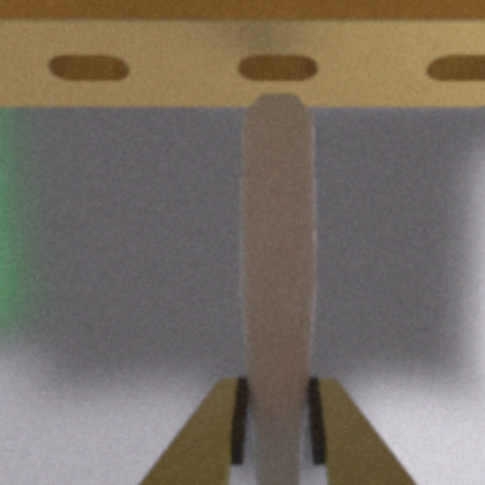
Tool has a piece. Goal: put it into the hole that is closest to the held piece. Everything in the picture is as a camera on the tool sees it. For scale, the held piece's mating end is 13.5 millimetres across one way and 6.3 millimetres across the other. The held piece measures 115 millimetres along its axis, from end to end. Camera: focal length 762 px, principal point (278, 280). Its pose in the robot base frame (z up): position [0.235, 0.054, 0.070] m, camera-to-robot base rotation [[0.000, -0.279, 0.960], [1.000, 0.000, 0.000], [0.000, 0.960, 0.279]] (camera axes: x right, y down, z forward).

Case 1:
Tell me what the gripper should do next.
It's lined up and straight, so guide it straight in.
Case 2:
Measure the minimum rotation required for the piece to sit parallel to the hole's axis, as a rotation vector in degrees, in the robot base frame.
[0, 0, 0]
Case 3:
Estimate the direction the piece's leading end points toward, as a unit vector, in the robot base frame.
[0.60, 0.00, -0.80]
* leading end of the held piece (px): (278, 99)
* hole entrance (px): (278, 68)
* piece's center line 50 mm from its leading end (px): (278, 353)
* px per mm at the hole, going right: 5.2
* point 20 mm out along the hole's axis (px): (278, 159)
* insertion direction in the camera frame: [0.00, -0.93, 0.36]
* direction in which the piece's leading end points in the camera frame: [0.00, -0.93, 0.36]
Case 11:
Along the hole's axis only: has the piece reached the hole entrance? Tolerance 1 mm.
no
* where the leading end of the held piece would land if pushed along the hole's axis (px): (278, 68)
